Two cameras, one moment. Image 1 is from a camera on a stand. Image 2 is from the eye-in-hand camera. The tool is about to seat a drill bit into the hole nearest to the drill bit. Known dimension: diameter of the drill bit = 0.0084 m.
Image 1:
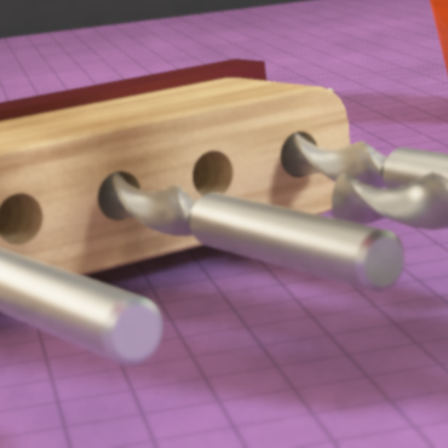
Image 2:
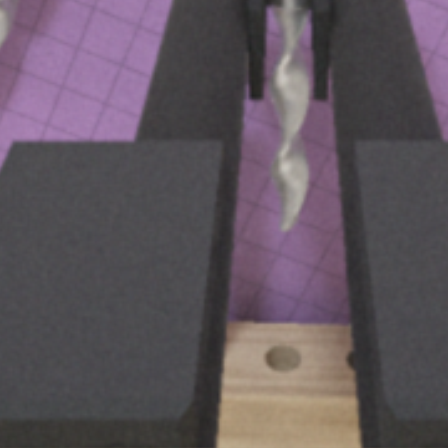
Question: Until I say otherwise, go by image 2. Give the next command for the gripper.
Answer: Tilt the drill bit's rear end 7 deg to the far side, pivoting on its leading end. Then slide it straight in.
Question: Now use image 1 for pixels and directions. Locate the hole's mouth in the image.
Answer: (212, 174)
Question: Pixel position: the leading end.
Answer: (341, 200)
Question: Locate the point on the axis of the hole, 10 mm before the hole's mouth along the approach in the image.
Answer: (243, 180)
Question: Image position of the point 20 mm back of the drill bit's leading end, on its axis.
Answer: (424, 200)
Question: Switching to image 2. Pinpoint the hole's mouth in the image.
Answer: (283, 358)
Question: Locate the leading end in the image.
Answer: (288, 218)
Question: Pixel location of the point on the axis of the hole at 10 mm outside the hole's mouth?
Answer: (284, 323)
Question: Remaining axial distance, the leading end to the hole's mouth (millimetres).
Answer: 38 mm
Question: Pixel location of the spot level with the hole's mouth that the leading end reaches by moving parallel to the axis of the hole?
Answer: (283, 358)
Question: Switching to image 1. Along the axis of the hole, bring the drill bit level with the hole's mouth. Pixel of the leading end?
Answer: (212, 174)
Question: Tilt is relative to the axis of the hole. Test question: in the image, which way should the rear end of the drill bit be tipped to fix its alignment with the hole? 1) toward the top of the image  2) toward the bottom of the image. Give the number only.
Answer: 2
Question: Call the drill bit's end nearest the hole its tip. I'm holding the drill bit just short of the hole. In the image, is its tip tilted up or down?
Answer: Down
